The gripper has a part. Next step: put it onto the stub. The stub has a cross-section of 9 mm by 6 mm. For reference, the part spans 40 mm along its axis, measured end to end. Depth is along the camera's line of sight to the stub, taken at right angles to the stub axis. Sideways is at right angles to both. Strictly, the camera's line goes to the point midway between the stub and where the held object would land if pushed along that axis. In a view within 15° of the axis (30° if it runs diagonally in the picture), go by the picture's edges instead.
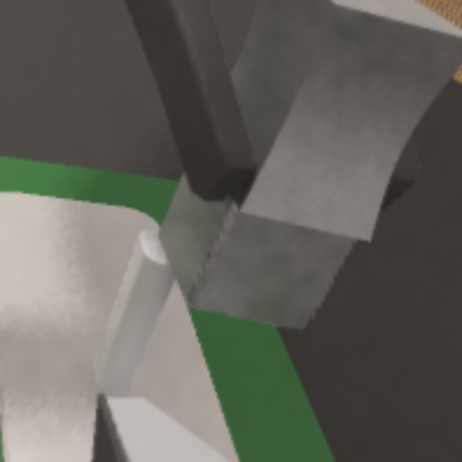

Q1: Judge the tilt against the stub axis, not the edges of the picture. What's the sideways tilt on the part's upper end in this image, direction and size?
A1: Right, 2°
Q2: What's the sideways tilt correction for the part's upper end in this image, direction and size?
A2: Left, 2°
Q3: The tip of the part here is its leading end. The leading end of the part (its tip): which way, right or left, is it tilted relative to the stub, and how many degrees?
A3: Left, 2°
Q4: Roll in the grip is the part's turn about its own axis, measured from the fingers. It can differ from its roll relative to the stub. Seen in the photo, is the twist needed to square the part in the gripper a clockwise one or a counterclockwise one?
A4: It's a counterclockwise twist.
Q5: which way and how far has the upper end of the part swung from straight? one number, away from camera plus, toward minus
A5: +7°
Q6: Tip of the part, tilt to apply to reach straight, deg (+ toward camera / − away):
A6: -7°
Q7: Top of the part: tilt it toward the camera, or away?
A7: Toward
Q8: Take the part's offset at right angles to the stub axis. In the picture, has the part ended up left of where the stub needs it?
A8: No
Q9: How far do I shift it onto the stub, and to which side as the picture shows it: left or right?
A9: 10 mm to the left
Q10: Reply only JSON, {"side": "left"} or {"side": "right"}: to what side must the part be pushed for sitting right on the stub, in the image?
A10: {"side": "left"}
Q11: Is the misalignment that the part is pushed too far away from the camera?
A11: No
